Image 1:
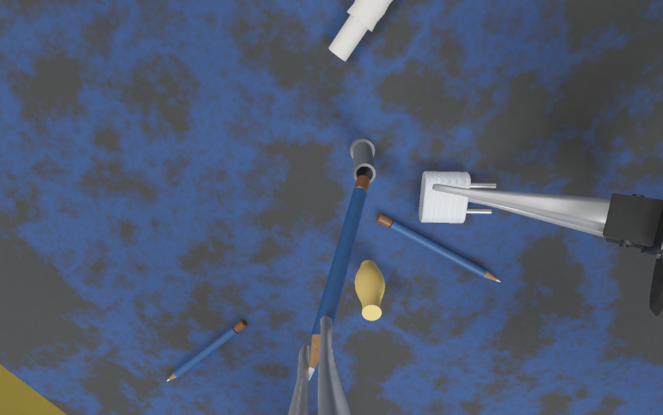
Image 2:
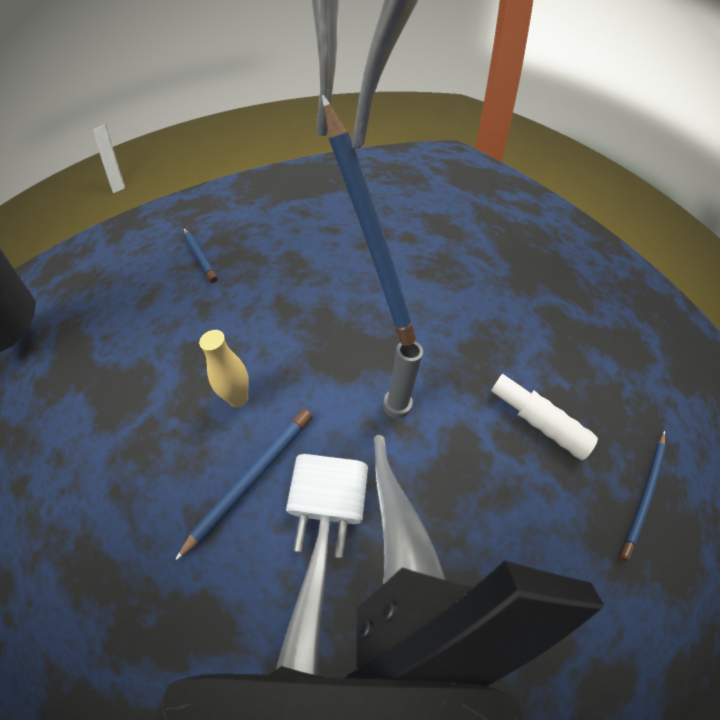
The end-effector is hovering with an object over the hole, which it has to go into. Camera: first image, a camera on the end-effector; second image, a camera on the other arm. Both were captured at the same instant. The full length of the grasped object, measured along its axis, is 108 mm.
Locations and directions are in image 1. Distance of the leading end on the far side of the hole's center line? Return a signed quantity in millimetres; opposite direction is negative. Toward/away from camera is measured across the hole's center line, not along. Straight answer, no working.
1.1

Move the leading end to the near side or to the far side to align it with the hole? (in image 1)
near side

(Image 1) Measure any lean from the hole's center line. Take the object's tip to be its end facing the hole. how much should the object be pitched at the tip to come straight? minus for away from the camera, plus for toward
-20.8°

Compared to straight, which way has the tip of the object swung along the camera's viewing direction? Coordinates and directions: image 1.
Toward the camera

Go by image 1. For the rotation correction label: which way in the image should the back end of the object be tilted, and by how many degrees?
Right, 13.4°

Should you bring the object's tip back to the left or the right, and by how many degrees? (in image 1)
The left, 13.4°
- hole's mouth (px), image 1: [364, 174]
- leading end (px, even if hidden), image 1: [363, 179]
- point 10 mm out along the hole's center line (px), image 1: [365, 180]
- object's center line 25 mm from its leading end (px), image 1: [354, 211]
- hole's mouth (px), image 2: [409, 350]
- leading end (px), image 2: [408, 342]
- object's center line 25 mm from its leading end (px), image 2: [394, 295]
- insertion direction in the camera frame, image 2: [-0.03, 0.61, 0.79]
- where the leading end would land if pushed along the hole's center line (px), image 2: [407, 348]
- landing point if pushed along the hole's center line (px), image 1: [363, 176]

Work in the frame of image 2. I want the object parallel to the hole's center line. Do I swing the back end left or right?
right

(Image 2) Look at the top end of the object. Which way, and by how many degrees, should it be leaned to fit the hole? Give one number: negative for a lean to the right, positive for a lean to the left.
-23.1°
